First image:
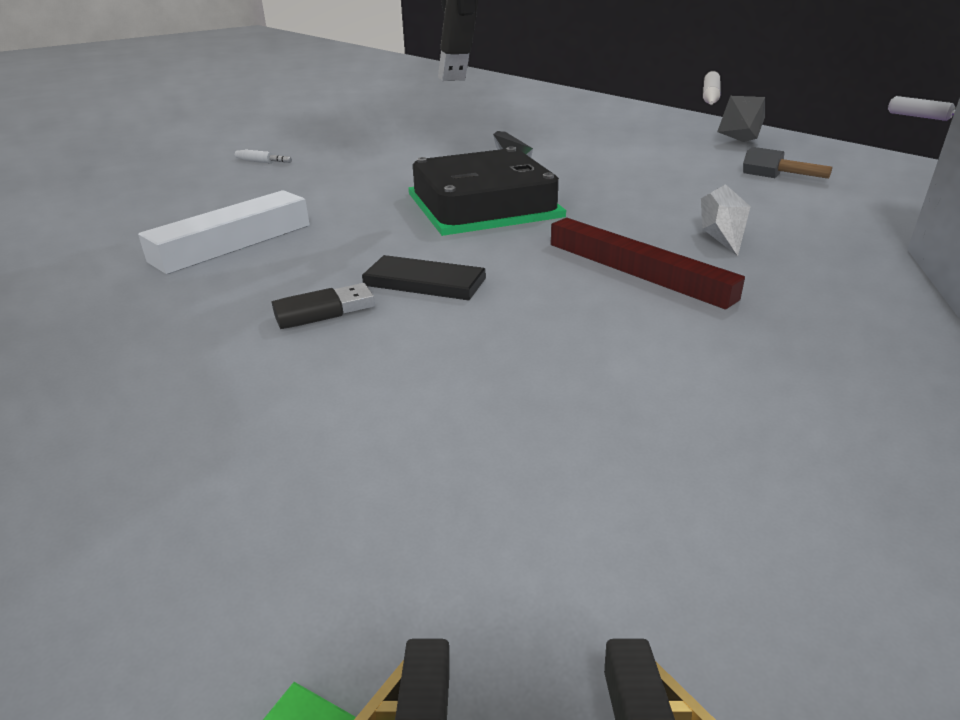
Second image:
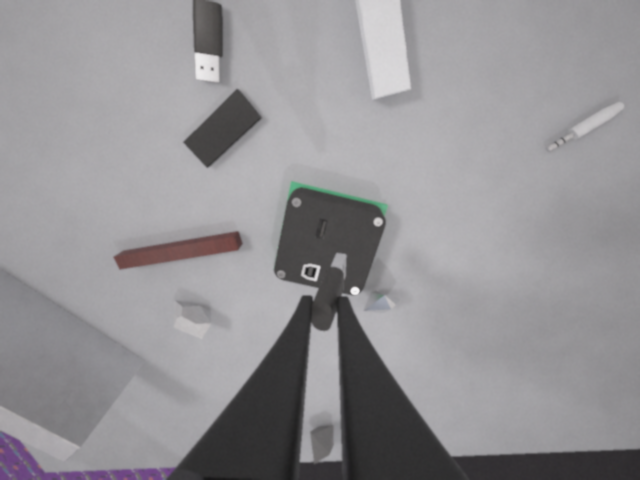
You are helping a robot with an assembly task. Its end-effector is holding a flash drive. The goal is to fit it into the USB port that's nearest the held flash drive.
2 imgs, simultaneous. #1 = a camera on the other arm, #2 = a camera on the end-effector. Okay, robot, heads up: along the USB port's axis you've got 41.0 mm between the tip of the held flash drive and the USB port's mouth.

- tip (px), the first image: x=451, y=79
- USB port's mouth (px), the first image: x=465, y=175
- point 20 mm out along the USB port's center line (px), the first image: x=463, y=132
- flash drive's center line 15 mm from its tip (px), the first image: x=456, y=44
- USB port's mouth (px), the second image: x=321, y=229
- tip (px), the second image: x=340, y=264
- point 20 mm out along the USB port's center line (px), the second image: x=320, y=243
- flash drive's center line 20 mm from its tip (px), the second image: x=330, y=292
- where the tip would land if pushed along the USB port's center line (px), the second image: x=338, y=230
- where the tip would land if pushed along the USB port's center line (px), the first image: x=455, y=170
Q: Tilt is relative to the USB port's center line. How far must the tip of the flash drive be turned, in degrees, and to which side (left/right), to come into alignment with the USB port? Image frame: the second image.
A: 13 degrees, left
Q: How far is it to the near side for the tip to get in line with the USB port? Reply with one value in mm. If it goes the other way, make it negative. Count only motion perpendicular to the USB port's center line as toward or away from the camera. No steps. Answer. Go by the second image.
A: +0.8
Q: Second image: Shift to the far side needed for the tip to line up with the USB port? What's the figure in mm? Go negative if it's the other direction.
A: -0.8
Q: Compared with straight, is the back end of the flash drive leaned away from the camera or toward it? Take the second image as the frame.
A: Away from the camera
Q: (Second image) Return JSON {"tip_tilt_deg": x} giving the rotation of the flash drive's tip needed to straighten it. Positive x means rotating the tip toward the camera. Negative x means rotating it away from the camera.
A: {"tip_tilt_deg": -4}
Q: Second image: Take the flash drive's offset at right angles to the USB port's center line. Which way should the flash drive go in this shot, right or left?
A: It should go left.
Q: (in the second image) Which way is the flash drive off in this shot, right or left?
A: It's off to the right.
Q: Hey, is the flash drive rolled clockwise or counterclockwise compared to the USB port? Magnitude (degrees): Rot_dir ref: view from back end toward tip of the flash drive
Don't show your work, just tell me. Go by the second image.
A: 12° counterclockwise
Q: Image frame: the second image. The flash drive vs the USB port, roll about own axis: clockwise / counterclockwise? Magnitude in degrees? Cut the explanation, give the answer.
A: 12° counterclockwise
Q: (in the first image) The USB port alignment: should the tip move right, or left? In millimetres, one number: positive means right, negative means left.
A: +4.4
